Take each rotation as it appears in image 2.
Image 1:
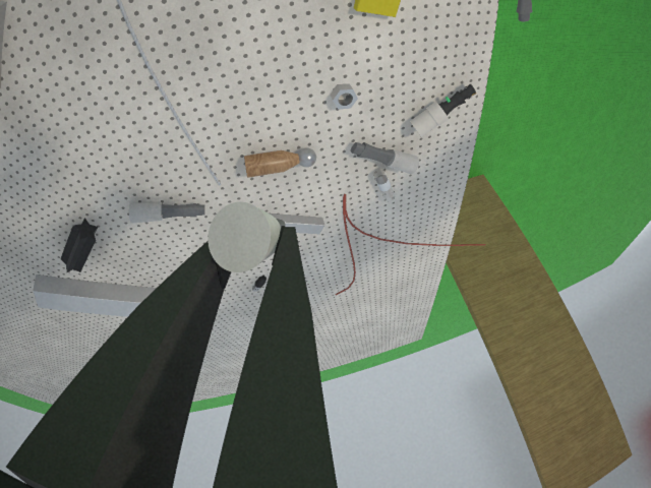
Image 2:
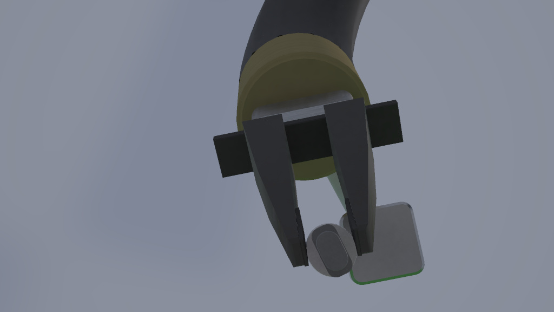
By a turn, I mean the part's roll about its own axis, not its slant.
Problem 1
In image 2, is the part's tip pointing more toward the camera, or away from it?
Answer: Toward
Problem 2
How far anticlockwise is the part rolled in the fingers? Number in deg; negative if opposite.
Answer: 15
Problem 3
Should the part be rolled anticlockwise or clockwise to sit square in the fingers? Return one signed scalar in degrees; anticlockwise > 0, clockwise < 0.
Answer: -15
